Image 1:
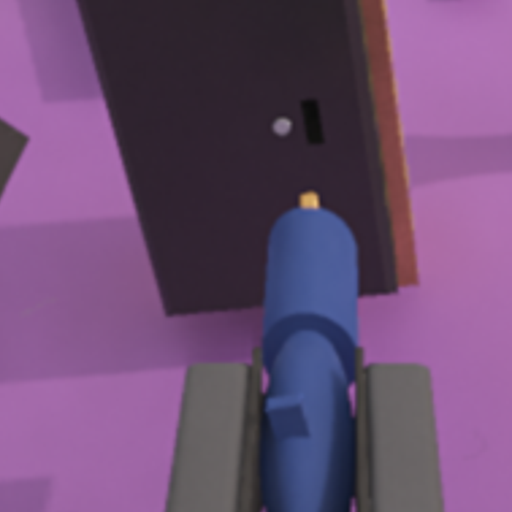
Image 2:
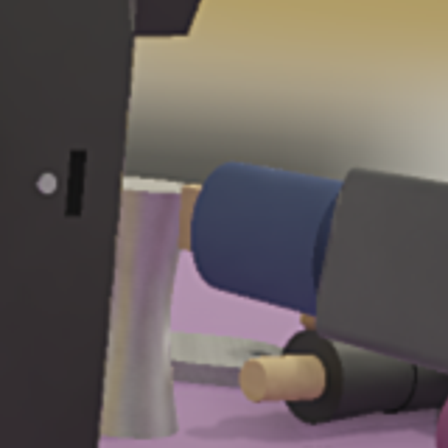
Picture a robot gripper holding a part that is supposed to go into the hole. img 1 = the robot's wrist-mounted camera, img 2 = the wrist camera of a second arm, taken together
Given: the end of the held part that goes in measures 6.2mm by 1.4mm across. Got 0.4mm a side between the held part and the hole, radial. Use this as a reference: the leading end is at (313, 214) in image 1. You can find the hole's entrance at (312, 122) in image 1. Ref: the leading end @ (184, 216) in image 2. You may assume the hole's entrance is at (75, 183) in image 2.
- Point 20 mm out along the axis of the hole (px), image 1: (309, 226)
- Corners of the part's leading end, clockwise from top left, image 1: (302, 193), (314, 192), (324, 234), (313, 235)
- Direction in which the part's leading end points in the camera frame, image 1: [0.00, -0.49, 0.87]
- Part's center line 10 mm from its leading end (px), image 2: (257, 233)
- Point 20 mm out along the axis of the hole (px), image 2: (205, 211)
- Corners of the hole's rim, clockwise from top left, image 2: (70, 149), (87, 149), (81, 216), (64, 216)
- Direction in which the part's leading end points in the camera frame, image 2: [-0.56, -0.16, 0.81]
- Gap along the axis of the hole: 16.8 mm
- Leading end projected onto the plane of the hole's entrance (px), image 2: (77, 192)
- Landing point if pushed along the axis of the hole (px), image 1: (315, 128)
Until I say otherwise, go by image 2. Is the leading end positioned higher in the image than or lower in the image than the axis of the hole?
Lower
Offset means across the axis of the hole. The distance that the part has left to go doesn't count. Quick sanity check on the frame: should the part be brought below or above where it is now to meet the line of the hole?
Above
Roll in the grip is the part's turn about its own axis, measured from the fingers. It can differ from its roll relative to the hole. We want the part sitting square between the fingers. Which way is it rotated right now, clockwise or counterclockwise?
Right now it's rotated counterclockwise, by 10.8°.
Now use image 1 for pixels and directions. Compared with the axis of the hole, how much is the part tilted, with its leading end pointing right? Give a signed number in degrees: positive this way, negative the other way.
0.0
